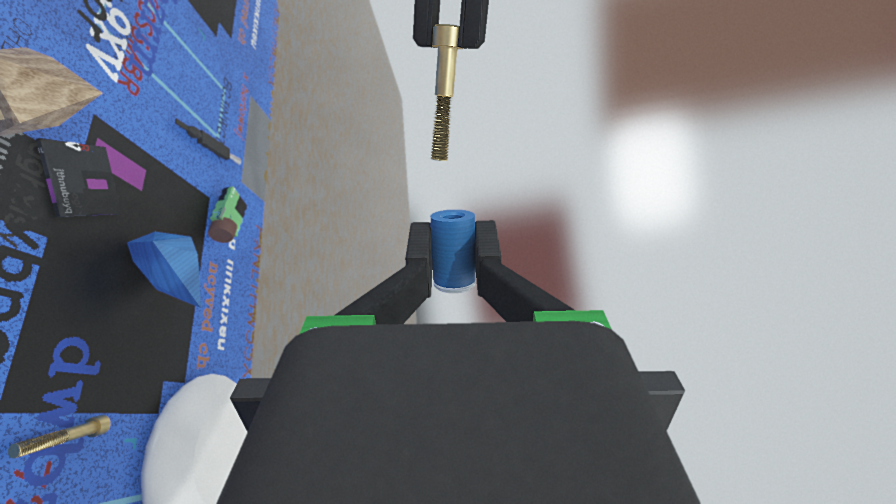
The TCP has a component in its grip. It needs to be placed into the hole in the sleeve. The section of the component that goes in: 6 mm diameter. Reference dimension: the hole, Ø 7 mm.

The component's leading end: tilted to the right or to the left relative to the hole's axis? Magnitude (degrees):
Left, 7°
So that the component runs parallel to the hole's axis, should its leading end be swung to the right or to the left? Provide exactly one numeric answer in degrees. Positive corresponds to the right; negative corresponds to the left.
+7
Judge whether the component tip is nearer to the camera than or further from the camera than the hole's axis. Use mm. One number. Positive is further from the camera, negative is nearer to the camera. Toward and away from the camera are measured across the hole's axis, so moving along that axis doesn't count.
-1
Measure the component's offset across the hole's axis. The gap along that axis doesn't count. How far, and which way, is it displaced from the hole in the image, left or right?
4 mm left
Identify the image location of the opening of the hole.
[452, 215]
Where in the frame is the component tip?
[439, 159]
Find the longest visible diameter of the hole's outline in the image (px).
20 px
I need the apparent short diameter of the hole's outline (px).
6 px
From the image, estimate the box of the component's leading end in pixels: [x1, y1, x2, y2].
[430, 158, 448, 161]
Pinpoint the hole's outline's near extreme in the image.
[452, 218]
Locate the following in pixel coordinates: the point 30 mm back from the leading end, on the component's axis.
[446, 57]
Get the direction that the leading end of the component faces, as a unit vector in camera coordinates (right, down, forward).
[-0.08, 0.93, 0.35]
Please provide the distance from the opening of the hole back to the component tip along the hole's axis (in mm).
19 mm
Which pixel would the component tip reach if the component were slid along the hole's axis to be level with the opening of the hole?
[441, 216]
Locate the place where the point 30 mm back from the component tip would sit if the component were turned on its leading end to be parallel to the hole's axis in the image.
[435, 57]
